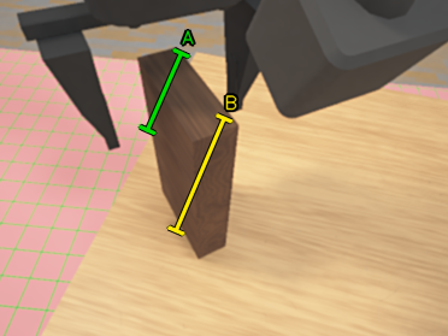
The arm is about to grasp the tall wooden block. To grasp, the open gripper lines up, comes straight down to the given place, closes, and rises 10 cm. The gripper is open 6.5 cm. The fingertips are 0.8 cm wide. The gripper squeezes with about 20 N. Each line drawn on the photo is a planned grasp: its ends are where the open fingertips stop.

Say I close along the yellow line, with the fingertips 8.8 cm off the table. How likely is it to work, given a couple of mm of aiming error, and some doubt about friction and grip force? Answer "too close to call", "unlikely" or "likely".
unlikely
